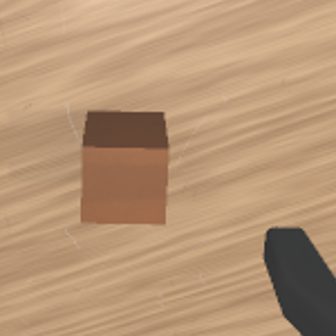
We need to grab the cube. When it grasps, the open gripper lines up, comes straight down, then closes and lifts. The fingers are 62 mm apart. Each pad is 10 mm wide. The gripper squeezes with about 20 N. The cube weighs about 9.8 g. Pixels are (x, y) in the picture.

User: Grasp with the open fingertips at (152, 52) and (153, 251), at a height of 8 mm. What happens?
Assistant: It's held firmly, and lifts cleanly.
